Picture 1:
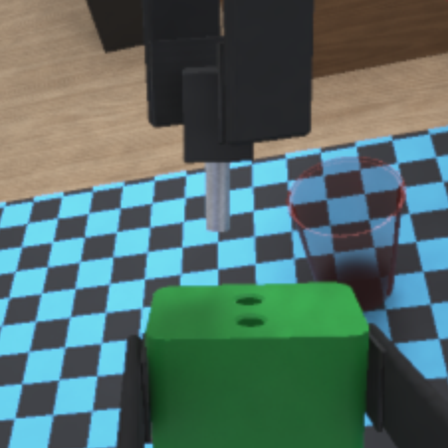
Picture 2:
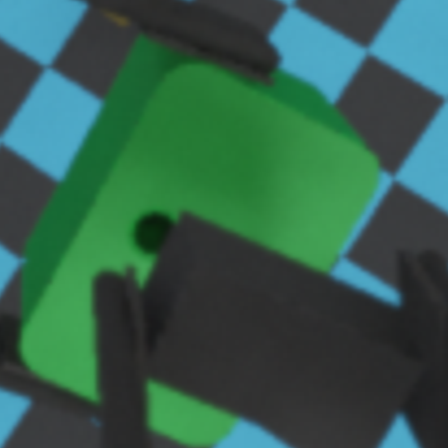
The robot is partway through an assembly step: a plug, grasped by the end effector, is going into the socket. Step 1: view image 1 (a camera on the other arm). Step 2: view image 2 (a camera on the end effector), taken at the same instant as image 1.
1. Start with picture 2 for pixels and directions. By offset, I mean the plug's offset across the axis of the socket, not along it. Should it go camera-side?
No.
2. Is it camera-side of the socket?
Yes.
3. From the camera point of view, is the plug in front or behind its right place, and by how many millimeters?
In front, 5 mm
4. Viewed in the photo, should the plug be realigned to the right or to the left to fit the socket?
Left
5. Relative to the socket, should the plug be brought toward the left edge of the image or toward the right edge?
It should be brought toward the left edge.
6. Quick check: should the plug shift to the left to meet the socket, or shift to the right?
It should shift to the left.
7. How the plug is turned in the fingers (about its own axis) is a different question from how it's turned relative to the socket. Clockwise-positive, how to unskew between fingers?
-28.7°
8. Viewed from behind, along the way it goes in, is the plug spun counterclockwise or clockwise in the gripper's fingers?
clockwise
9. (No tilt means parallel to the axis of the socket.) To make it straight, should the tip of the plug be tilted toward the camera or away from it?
The tip should be tilted 2.0° away from the camera.
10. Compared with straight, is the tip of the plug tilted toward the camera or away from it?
The tip is tilted 2.0° toward the camera.
